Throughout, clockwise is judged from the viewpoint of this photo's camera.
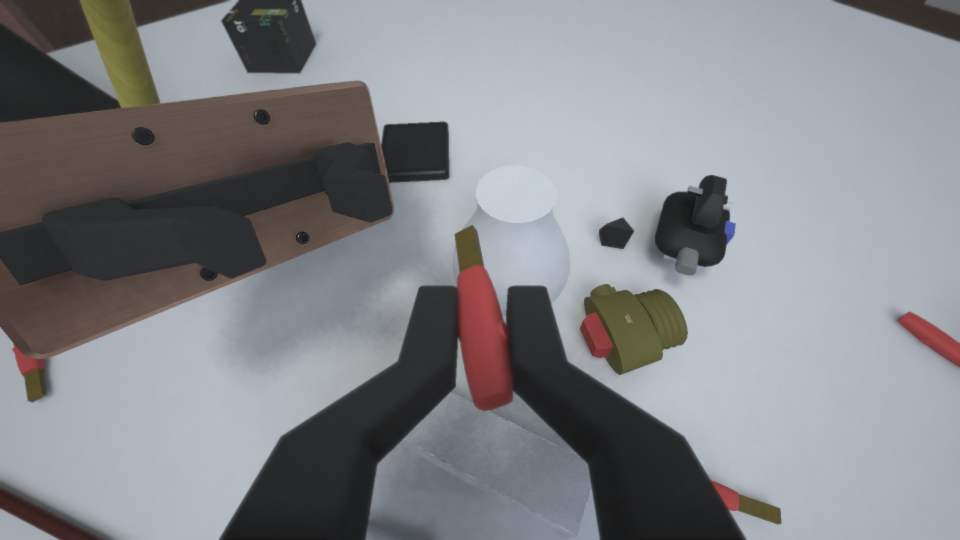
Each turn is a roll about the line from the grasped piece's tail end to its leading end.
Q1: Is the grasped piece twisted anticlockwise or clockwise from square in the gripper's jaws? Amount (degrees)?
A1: Anticlockwise, 28°

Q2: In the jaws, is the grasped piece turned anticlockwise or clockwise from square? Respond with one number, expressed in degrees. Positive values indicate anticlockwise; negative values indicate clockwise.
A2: 28
